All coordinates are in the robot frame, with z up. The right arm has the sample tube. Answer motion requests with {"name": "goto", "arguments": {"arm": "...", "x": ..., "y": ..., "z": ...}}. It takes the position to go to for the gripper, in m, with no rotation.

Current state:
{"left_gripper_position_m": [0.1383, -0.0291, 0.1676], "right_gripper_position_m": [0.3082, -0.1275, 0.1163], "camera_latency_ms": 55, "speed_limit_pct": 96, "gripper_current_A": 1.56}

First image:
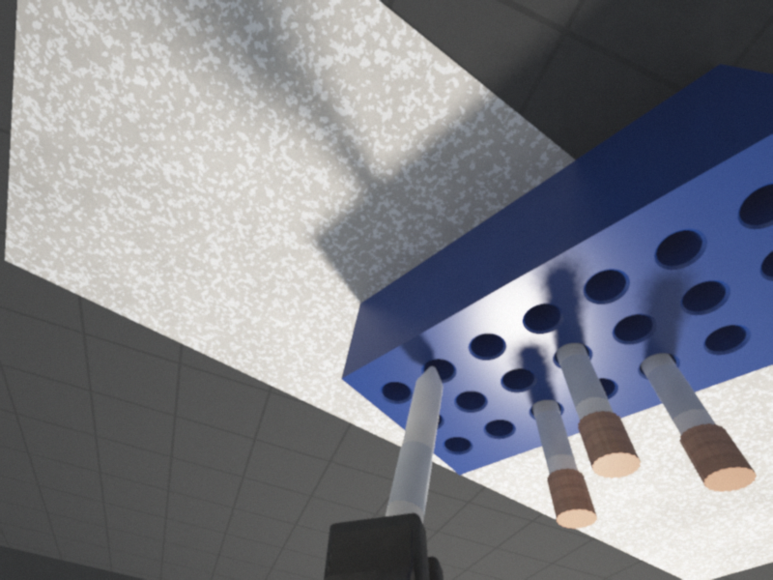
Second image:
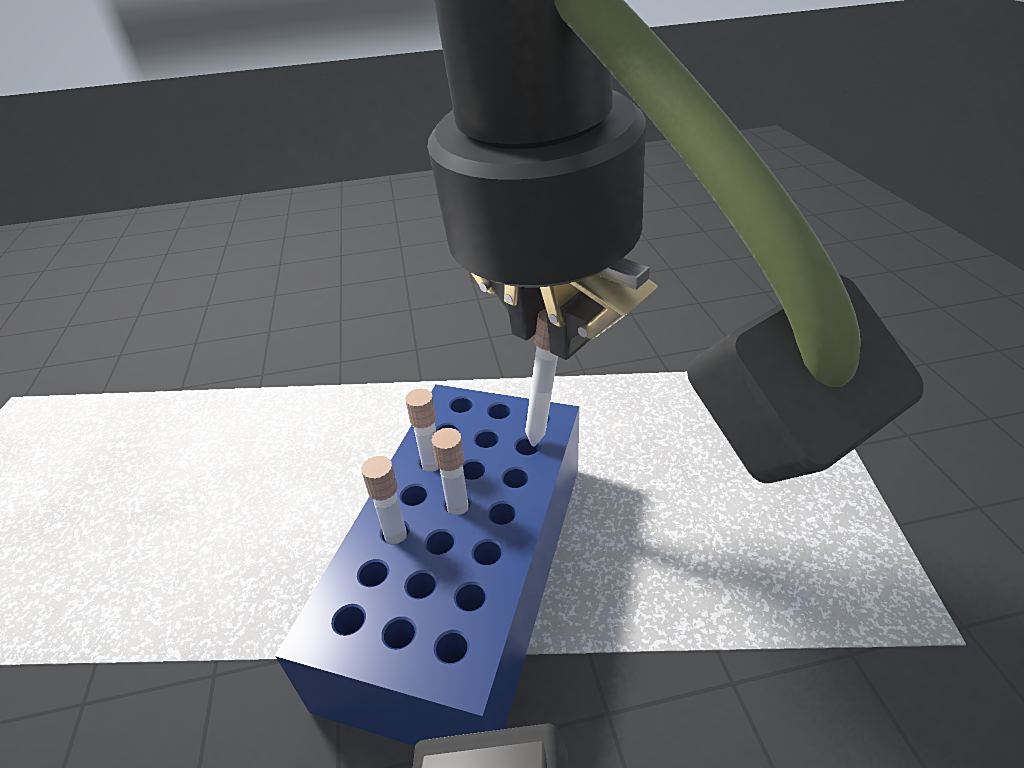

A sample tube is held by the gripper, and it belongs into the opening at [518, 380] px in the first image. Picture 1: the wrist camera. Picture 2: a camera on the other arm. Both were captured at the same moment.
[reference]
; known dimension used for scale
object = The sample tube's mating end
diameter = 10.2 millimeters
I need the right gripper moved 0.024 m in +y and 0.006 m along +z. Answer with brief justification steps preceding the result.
Now at [0.3082, -0.1275, 0.1163]
Move by [0.0000, 0.0240, 0.0060]
x: 0.3082 + 0.0000 = 0.3082
y: -0.1275 + 0.0240 = -0.1035
z: 0.1163 + 0.0060 = 0.1223
So: {"name": "goto", "arguments": {"arm": "right", "x": 0.3082, "y": -0.1035, "z": 0.1223}}
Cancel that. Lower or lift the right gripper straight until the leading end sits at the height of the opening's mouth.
{"name": "goto", "arguments": {"arm": "right", "x": 0.3082, "y": -0.1275, "z": 0.1160}}
